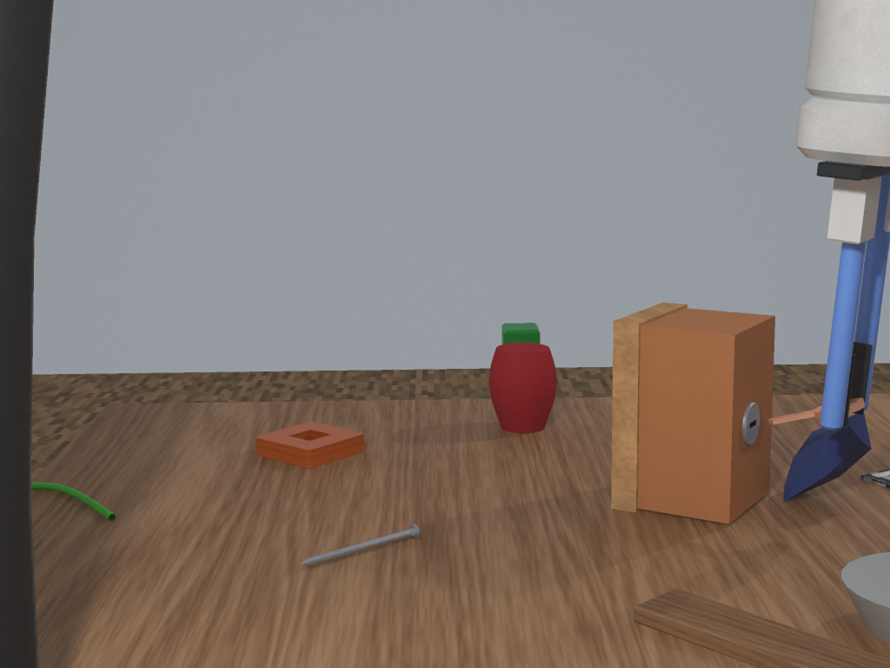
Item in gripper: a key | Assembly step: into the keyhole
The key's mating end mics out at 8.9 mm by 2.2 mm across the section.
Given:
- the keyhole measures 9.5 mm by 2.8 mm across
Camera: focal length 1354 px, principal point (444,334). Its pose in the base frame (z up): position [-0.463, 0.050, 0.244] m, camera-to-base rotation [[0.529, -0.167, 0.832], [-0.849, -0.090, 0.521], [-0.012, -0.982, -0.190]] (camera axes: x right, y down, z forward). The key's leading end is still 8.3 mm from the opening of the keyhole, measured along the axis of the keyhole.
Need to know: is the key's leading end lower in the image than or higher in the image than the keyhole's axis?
higher
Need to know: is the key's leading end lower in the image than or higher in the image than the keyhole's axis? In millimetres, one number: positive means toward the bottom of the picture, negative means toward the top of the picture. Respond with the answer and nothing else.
-2.3
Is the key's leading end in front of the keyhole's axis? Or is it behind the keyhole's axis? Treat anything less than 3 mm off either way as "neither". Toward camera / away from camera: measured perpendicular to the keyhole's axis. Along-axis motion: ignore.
neither
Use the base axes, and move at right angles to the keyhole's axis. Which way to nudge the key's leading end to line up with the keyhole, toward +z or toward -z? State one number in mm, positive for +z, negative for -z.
-2.4
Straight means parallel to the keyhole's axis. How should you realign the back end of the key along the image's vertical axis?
Tilt it down
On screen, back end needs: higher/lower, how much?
Lower, 18°
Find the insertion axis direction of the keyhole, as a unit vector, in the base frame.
[0.00, 1.00, 0.00]
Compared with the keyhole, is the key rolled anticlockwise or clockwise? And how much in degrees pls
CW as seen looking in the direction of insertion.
0 degrees
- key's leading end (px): (769,421)
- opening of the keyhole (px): (752,424)
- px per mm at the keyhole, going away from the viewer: 0.7
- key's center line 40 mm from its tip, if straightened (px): (851,431)
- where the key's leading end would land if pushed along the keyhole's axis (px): (752,419)
